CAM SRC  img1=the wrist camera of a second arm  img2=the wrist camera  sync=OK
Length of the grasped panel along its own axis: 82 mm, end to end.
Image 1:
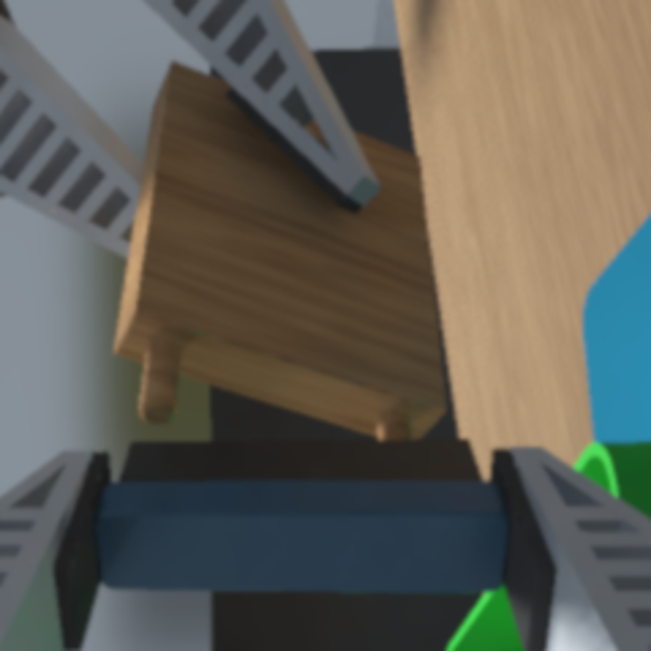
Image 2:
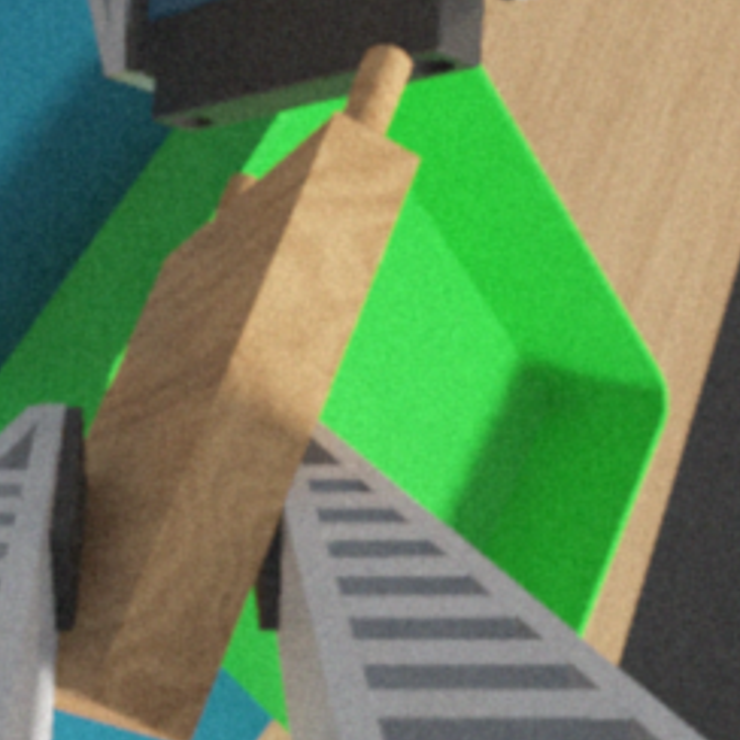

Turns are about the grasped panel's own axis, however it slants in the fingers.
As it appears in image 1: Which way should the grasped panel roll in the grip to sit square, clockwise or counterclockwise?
Clockwise
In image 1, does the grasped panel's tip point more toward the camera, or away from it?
Toward
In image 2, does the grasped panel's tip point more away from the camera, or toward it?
Away
